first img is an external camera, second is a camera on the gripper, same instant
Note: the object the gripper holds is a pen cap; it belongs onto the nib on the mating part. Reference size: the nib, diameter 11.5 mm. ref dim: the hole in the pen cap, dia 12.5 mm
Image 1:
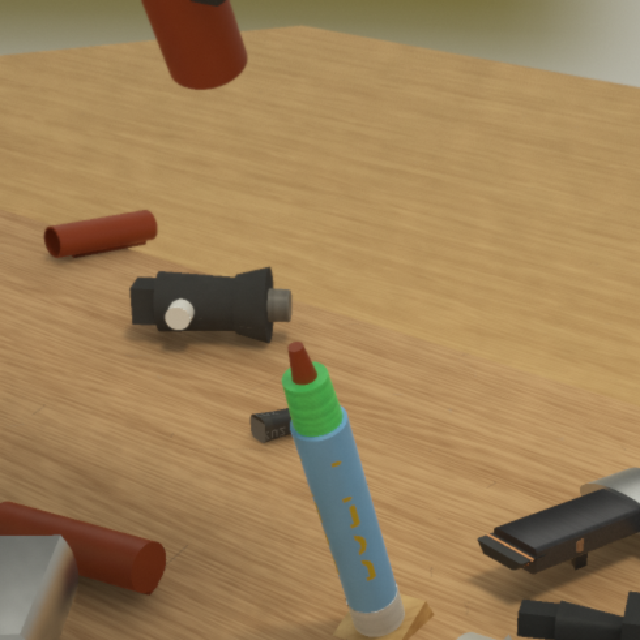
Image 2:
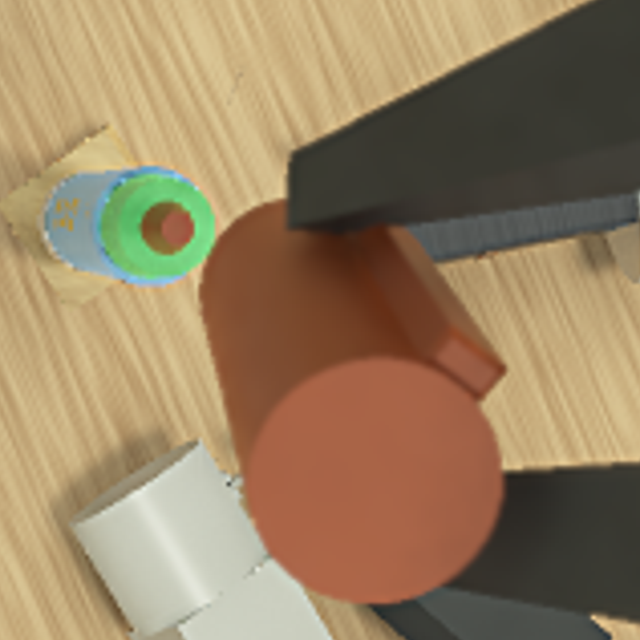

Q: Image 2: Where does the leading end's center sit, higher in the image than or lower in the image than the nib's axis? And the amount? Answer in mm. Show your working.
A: Leading end at (294, 291), nib at (178, 228)
Gap along the axis ≈ 70.4 mm
Pushed straight on, it lands at (169, 266)
Its miss has a component of 38.2 px toward the bottom of the picture
Scale that way ≈ 9.8 px/mm
Offset = 38.2 / 9.8 = 3.9 mm
Answer: Lower, 3.9 mm
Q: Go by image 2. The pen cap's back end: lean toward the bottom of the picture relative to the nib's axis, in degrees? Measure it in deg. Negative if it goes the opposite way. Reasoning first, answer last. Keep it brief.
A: Leading end at (294, 291)
30 mm back along its center line: (337, 393)
If it were straight, that would be at (380, 308)
The difference has a component of 85.2 px toward the bottom of the picture
At about 15.89 px/mm, that's 85.2 / 15.89 = 5.4 mm
Its back end leans asin(5.4 / 30) = 10° that way, so its leading end points toward the top of the picture
Answer: 10
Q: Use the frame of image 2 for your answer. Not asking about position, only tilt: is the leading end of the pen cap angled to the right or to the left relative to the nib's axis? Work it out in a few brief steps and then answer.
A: Leading end at (294, 291)
30 mm back along its center line: (337, 393)
If it were straight, that would be at (380, 308)
The difference has a component of 40.5 px to the left
At about 15.59 px/mm, that's 40.5 / 15.59 = 2.6 mm
Its back end leans asin(2.6 / 30) = 5° that way, so its leading end points to the right
Answer: Right
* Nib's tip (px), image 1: (295, 346)
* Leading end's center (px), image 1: (208, 64)
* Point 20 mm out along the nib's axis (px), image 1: (272, 273)
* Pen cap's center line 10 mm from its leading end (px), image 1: (192, 19)
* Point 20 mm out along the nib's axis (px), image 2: (207, 231)
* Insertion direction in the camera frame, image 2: [-0.11, -0.15, 0.98]
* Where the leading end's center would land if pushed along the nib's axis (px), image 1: (299, 357)
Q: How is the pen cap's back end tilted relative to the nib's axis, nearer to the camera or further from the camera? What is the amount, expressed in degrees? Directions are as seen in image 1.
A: Nearer, 11 degrees
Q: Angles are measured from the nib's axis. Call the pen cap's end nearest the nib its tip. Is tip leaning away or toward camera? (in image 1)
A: away
